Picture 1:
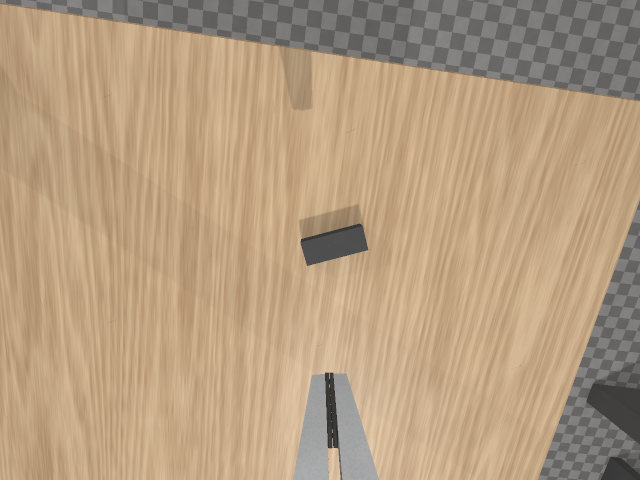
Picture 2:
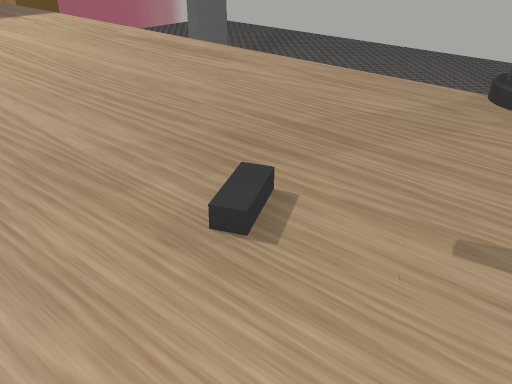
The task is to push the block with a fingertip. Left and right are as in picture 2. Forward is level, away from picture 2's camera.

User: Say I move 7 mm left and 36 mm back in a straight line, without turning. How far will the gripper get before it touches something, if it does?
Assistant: All the way
